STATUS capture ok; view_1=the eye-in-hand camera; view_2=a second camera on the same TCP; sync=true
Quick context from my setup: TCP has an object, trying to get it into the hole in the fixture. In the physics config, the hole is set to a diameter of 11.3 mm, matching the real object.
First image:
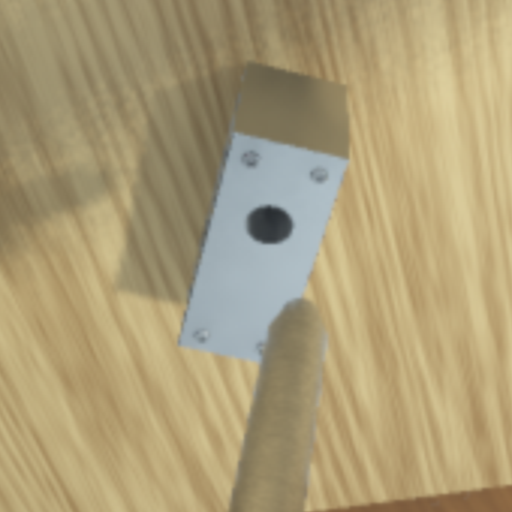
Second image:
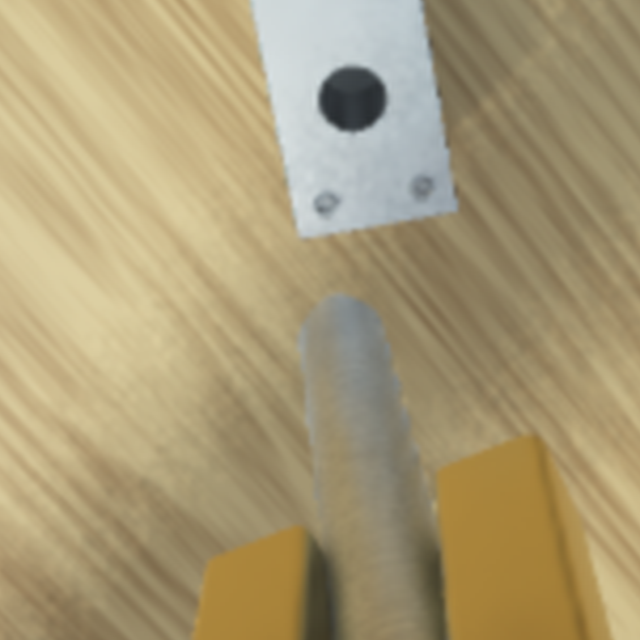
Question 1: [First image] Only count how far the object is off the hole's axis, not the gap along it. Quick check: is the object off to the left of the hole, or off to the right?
It's off to the right.
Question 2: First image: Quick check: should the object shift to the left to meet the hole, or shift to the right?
It should shift to the left.
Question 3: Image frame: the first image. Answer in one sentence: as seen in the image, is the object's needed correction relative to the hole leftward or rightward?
Its needed correction is leftward.
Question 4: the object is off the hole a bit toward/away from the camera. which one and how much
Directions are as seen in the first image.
toward, 14 mm
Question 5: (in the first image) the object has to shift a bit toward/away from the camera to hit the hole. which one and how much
away, 14 mm
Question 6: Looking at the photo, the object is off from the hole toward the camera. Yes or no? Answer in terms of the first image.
Yes
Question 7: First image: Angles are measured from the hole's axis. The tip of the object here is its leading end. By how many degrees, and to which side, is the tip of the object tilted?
5° to the right
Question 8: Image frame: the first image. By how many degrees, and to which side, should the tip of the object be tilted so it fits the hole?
5° to the left
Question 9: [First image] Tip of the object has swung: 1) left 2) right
2
